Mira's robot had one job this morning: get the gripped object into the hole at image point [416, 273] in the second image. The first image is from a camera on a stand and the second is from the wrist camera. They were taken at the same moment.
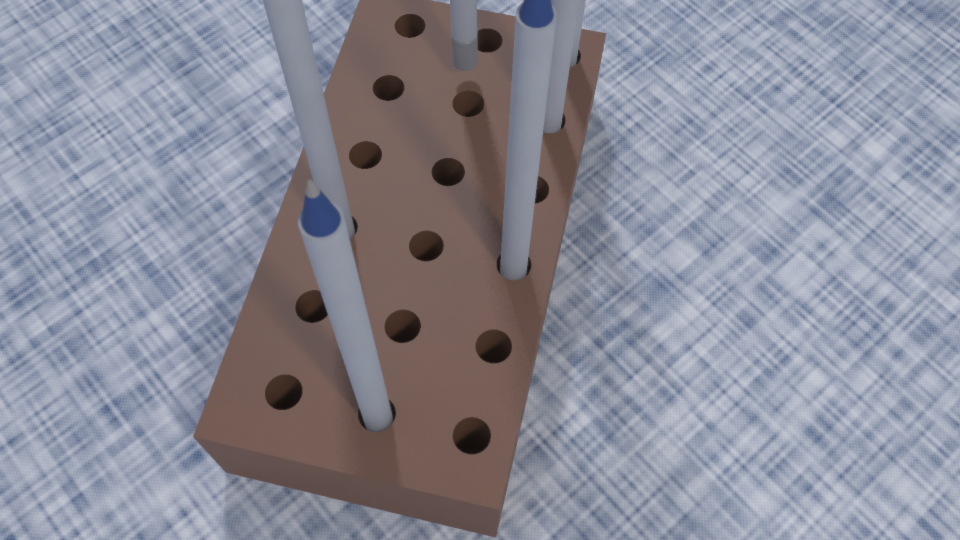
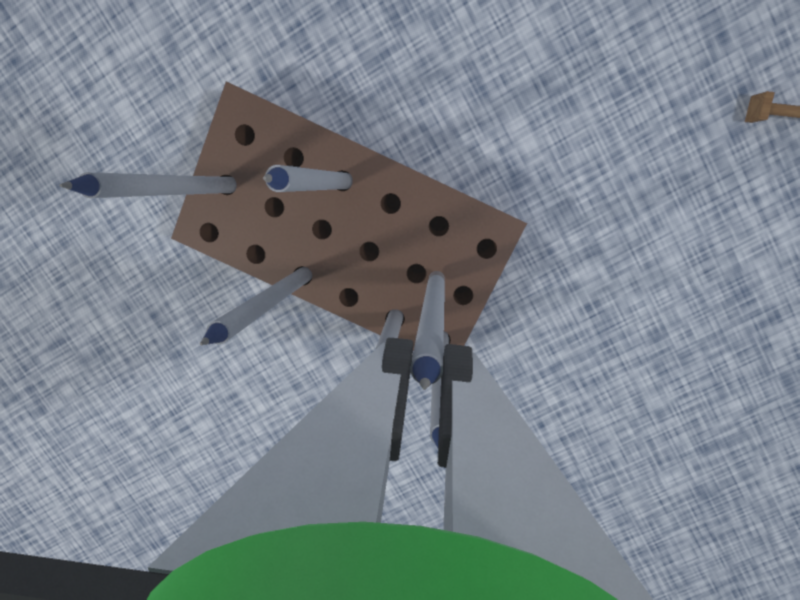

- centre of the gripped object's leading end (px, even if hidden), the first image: (465, 63)
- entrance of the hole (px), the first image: (468, 103)
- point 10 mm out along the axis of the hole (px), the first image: (468, 83)
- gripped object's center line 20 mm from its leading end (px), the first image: (464, 20)
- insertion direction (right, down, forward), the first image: [-0.01, 0.45, 0.90]
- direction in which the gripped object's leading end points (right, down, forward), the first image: [0.01, 0.43, 0.90]
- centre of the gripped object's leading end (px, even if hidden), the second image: (436, 278)
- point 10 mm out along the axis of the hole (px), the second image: (415, 277)
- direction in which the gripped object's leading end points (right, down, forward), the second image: [0.09, -0.20, 0.98]
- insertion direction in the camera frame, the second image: [0.07, -0.22, 0.97]
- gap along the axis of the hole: 7 mm
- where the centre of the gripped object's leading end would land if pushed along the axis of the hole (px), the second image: (436, 275)
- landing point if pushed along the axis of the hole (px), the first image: (465, 77)

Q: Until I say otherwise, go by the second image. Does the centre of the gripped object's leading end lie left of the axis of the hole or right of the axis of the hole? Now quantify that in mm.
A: right, 10 mm

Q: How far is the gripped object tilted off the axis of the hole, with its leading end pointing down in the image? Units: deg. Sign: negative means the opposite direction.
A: 1

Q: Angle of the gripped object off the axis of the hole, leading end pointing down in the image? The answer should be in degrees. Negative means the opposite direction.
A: 1

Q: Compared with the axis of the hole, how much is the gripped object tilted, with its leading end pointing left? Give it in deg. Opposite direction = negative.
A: -1

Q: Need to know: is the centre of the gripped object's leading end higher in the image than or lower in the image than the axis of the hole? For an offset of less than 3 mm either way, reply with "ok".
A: ok

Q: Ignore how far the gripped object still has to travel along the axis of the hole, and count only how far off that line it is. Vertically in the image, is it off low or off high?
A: Low

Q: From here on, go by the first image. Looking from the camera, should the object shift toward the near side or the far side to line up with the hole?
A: Near side
